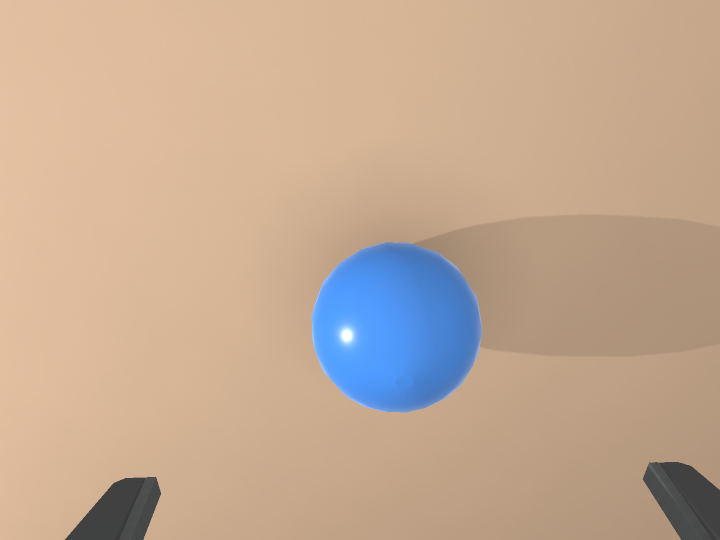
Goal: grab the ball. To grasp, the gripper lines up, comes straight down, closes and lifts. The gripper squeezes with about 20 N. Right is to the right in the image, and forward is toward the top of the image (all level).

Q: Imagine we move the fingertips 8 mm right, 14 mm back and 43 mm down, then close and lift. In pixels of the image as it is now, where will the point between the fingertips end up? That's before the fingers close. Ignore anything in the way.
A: (413, 387)

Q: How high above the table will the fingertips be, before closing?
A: 65 mm

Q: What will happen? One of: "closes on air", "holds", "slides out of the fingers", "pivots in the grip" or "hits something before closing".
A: closes on air

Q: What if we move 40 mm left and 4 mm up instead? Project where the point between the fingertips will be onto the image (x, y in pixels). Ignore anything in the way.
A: (209, 498)
